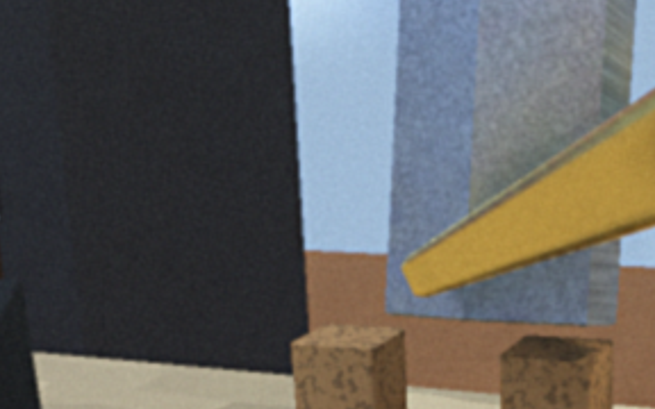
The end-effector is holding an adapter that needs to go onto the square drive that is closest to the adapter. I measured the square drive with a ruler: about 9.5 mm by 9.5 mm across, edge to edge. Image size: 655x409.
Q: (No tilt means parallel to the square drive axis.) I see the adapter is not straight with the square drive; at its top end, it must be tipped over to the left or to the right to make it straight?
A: It must be tipped to the left.
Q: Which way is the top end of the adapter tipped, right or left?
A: It's tipped right.
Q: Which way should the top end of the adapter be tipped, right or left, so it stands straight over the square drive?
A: It should be tipped left.
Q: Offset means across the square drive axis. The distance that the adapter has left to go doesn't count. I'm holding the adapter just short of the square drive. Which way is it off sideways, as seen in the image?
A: Left.
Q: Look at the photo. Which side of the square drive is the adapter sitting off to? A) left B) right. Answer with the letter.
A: A
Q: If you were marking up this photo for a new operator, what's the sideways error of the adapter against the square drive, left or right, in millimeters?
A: Left, 5.5 mm
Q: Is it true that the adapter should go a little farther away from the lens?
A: Yes
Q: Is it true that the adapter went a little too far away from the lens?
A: No
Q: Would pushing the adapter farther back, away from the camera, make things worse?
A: No
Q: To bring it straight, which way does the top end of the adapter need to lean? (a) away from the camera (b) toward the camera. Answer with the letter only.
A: b
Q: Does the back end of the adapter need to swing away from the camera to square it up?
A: No
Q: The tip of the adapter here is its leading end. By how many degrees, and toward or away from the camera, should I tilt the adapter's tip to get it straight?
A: 12 degrees, away from the camera.
